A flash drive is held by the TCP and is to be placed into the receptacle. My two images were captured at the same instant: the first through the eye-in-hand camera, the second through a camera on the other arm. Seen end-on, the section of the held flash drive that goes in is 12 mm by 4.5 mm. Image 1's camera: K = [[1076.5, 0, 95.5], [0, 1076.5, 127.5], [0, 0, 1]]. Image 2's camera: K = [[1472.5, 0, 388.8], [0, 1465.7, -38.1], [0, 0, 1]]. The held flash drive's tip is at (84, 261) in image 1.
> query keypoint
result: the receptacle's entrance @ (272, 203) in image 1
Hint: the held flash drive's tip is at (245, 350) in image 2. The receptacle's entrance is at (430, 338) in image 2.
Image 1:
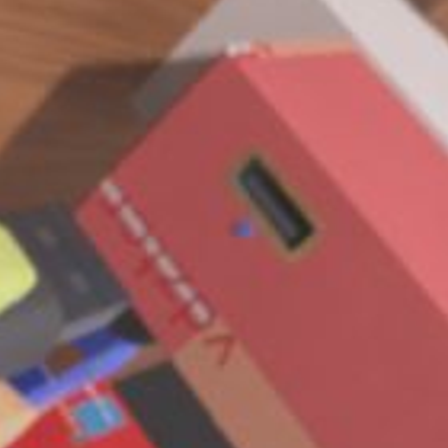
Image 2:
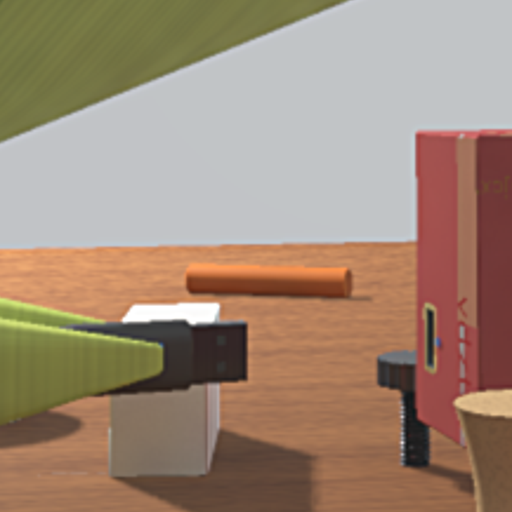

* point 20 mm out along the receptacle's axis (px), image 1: (193, 229)
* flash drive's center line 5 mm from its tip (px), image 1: (53, 272)
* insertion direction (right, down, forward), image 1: [0.58, -0.09, 0.81]
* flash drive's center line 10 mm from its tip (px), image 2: (198, 353)
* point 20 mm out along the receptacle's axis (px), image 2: (341, 343)
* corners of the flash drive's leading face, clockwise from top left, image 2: (243, 319), (248, 322), (248, 381), (243, 377)
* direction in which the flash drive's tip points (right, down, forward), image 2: [0.95, 0.03, 0.32]
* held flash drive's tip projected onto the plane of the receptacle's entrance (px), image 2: (429, 339)
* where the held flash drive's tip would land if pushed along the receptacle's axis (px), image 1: (272, 201)

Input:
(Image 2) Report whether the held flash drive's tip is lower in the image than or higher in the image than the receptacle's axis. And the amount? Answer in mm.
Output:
0.2 mm lower
